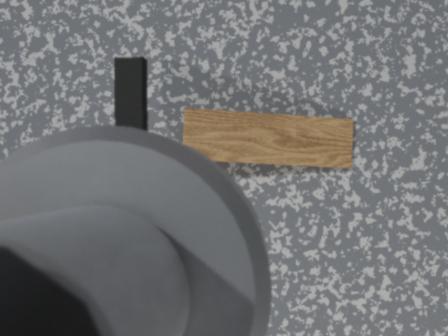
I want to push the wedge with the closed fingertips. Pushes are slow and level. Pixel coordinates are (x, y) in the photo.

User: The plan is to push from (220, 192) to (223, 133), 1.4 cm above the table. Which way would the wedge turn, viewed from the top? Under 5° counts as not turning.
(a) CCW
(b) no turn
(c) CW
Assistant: c
